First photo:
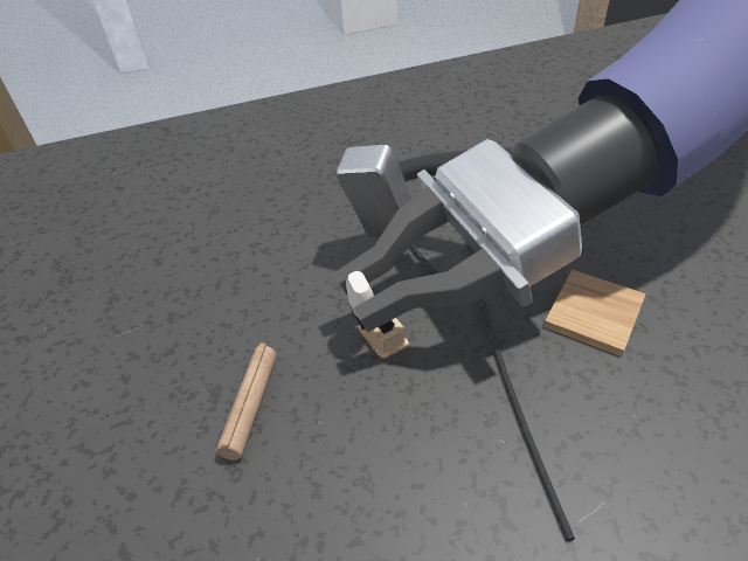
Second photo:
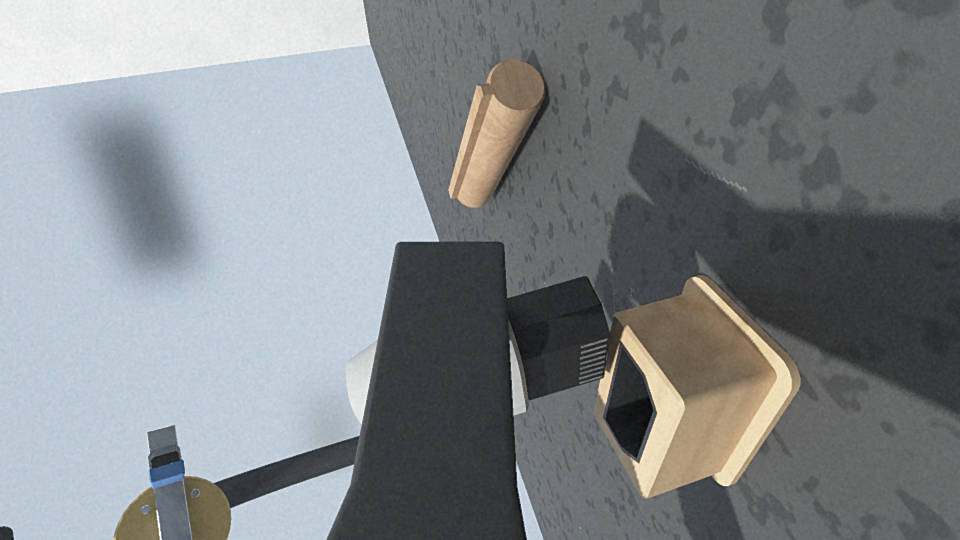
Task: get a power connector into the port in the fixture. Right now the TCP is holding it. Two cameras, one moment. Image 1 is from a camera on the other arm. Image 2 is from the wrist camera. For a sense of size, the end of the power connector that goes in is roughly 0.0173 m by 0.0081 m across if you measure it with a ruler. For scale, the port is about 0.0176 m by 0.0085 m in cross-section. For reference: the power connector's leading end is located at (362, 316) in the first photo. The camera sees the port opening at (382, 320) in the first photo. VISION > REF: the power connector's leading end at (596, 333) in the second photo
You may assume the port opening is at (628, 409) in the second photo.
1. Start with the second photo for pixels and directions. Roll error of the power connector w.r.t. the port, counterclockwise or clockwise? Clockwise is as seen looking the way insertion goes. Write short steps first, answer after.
Across its leading end, its midline runs from (585, 311) to (608, 357)
Matched to the port, that would run from (585, 313) to (608, 355)
So it's rolled about 8° clockwise
Answer: clockwise
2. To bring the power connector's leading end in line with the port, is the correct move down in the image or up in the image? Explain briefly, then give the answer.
Leading end at (596, 333), port at (628, 409)
Gap along the axis ≈ 1.6 mm
Pushed straight in, it lands at (606, 330)
Its miss has a component of 82.2 px up in the image
Scale that way ≈ 7.33 px/mm
Offset = 82.2 / 7.33 = 11.2 mm
Answer: down
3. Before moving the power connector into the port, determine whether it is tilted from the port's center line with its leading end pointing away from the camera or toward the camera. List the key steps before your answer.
If it were straight, the power connector would be seen about 67° from end-on
It's seen about 76° from end-on
Its back end leans 76 - 67 = 9° away from the camera, so its leading end points toward the camera
Answer: toward
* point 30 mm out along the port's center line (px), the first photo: (379, 283)
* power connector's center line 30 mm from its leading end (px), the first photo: (359, 286)
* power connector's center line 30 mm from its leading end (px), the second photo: (392, 394)
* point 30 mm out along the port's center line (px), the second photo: (419, 476)
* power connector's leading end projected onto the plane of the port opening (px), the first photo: (363, 318)
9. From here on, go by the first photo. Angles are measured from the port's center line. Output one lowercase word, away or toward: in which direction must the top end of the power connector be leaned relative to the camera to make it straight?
away
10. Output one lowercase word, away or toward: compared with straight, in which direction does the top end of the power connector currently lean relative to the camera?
toward
